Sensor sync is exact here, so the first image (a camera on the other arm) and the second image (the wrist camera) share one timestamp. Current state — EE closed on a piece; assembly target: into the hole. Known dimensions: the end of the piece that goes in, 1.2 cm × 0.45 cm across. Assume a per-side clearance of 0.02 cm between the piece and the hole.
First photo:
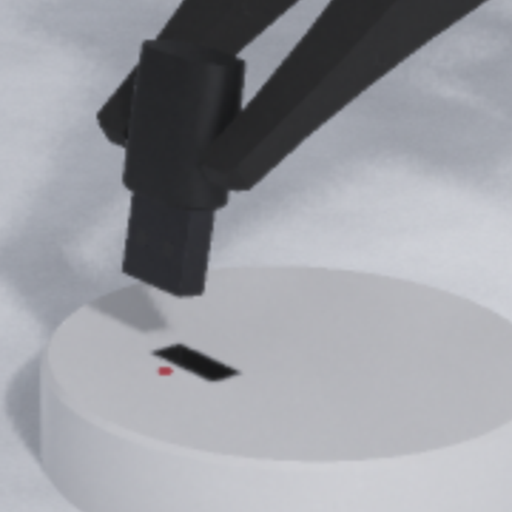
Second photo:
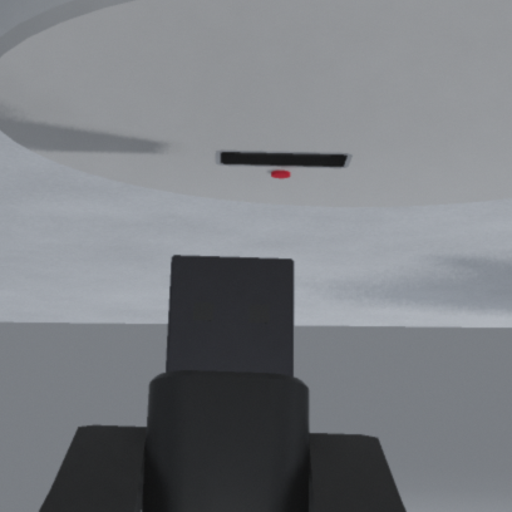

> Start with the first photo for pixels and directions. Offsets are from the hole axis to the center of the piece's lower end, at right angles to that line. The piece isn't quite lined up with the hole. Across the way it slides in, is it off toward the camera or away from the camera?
away
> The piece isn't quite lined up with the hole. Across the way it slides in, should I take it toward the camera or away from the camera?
toward
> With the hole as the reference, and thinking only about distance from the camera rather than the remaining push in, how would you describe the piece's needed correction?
Closer to the camera
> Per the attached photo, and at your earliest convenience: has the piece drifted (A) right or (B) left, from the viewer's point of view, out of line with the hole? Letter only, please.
B
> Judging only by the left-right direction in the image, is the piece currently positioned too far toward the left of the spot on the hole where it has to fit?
Yes
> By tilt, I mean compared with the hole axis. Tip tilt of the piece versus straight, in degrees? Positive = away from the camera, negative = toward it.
-6°
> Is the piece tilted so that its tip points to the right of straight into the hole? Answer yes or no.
no
